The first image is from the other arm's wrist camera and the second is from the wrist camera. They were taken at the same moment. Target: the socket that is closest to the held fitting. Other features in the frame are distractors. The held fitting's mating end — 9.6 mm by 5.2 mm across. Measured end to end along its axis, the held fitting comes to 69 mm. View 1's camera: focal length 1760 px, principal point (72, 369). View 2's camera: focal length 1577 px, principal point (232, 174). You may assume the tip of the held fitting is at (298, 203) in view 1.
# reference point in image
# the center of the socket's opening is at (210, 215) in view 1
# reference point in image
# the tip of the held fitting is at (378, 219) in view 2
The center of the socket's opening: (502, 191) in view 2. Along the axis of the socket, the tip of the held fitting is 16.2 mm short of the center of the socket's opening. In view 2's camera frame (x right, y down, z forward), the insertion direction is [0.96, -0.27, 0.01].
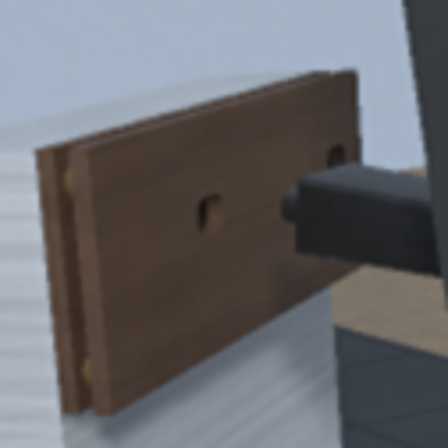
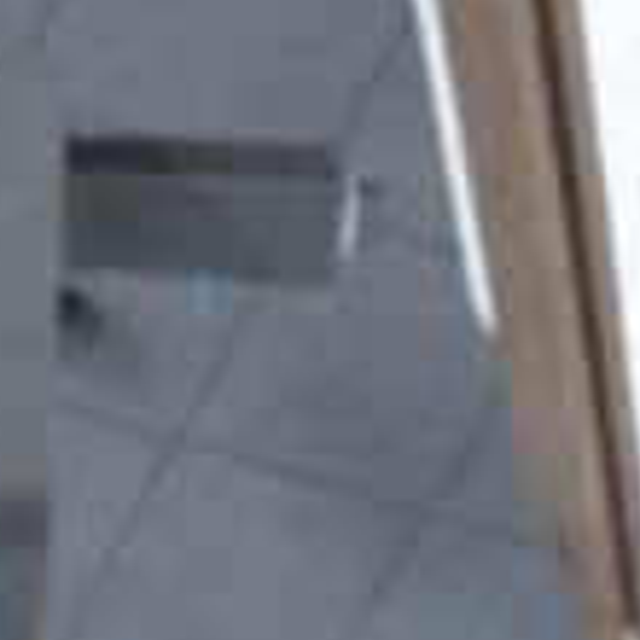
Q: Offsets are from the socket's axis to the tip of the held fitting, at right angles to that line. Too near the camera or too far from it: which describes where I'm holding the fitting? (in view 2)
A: Too near the camera.
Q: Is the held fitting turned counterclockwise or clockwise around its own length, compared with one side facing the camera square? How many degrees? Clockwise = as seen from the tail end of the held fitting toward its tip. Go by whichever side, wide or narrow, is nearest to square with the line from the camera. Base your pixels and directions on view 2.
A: Can't tell exactly from this view: somewhere between 33° clockwise and 2° counterclockwise. A closer look or another angle would help.
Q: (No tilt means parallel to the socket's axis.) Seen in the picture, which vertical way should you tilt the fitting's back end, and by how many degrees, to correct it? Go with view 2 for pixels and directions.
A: Down, 19°
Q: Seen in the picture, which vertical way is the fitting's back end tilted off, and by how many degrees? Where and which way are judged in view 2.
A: Up, 19°
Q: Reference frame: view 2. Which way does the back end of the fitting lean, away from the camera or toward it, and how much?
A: Toward the camera, 4 degrees.
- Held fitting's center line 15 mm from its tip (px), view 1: (377, 217)
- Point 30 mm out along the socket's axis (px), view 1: (389, 212)
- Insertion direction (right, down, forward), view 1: [-0.88, -0.02, 0.47]
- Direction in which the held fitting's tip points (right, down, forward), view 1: [-0.70, -0.21, 0.68]
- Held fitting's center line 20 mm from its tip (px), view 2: (216, 209)
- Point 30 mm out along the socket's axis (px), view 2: (271, 255)
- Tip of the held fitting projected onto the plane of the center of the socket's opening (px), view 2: (504, 184)
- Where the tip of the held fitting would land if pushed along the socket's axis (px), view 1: (204, 205)
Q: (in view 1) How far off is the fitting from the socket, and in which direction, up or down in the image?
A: 2 mm up
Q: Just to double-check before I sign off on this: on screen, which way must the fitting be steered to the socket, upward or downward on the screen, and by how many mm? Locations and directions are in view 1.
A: Downward, 2 mm
